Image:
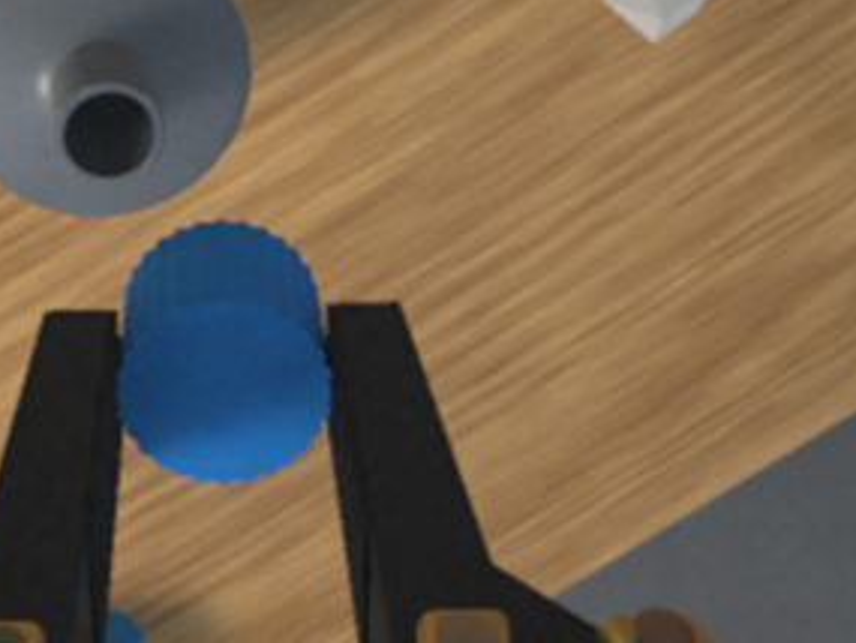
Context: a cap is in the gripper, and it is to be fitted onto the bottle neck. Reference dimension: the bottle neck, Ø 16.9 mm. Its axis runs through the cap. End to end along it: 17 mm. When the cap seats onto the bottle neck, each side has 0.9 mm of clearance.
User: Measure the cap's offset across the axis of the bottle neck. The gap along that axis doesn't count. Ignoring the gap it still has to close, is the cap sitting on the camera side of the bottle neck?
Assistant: No

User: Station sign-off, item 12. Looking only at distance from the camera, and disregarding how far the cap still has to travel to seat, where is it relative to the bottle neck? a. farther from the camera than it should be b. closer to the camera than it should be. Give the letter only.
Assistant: a

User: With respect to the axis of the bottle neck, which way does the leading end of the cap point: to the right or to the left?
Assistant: Right

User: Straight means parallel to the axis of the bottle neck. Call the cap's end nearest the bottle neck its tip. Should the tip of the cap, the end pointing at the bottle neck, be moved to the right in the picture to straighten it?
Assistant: No

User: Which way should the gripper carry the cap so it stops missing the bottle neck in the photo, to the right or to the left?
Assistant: It should carry it to the left.

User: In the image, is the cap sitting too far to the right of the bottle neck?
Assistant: Yes

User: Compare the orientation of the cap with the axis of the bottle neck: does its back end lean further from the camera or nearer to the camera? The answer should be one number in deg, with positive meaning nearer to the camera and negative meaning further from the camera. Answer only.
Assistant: -2

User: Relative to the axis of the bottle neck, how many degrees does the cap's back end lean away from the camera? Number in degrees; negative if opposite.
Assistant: 2

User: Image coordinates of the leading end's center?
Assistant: (221, 306)

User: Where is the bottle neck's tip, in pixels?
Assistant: (109, 135)

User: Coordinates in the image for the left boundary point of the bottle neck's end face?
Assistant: (54, 146)

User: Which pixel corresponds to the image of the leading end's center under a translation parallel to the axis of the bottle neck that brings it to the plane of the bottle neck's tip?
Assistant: (188, 179)

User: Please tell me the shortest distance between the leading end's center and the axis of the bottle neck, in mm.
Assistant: 14.3 mm
